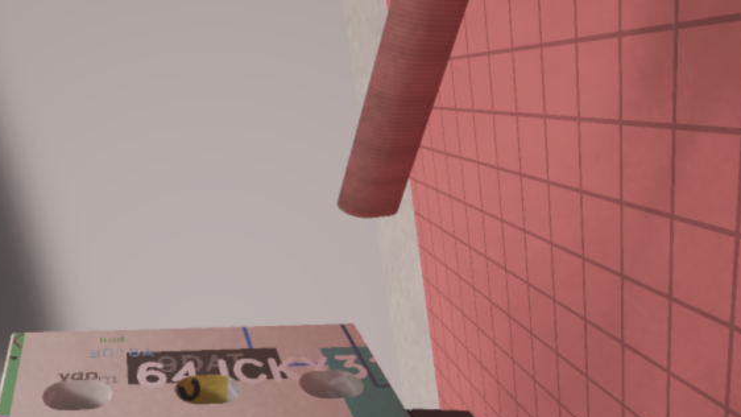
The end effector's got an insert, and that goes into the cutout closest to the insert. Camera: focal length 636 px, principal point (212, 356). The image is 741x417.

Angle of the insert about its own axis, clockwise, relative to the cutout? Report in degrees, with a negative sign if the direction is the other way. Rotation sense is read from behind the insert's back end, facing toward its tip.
-16.0
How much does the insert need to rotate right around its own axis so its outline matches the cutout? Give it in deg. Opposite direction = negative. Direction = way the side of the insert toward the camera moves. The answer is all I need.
-16.0
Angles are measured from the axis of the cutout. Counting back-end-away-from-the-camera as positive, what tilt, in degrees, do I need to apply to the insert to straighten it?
4.1 degrees
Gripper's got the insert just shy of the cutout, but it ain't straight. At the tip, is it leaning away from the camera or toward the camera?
Away
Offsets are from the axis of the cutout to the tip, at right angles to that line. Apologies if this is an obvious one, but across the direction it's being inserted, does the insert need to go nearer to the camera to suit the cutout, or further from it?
nearer
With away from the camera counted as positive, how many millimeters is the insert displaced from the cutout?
3 mm
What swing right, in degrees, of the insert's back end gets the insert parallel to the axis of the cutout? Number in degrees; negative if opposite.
-5.1
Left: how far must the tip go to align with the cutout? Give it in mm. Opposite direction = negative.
0
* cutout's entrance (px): (331, 384)
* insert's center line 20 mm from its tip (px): (423, 20)
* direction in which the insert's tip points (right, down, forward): [-0.12, 0.76, 0.64]
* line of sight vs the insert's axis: 66.0 degrees
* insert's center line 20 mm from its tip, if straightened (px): (405, 15)
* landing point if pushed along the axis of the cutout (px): (334, 371)
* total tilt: 6.5 degrees
